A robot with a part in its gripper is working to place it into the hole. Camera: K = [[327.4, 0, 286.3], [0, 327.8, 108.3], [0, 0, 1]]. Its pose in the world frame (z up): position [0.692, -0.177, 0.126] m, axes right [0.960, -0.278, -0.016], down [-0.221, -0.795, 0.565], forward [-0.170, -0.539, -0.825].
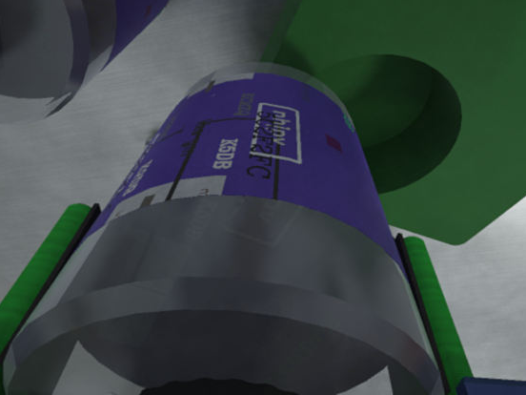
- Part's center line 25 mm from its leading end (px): (255,202)
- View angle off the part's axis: 34°
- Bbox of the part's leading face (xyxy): [176, 66, 348, 211]
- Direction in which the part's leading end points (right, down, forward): [0.01, -0.46, 0.89]

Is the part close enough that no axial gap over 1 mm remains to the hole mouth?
No
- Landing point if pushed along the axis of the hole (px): (264,128)
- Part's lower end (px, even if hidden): (262,147)

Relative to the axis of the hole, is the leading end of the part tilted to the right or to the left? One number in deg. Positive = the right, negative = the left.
-1
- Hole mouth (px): (368,135)

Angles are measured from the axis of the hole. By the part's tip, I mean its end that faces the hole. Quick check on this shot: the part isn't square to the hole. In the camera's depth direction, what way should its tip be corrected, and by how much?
Toward the camera, 7°

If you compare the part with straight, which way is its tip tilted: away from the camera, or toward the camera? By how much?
Away from the camera, 7 degrees

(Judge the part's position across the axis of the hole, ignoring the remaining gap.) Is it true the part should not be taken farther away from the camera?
No
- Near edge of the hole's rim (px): (369,54)
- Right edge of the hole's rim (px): (460,127)
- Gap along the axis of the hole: 10 mm

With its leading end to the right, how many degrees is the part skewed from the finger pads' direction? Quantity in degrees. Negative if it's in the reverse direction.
+1

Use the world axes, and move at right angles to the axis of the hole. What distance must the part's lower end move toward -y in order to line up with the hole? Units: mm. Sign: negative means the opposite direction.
+13

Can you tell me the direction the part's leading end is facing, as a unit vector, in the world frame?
[-0.04, -0.12, -0.99]
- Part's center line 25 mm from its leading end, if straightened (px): (255,211)
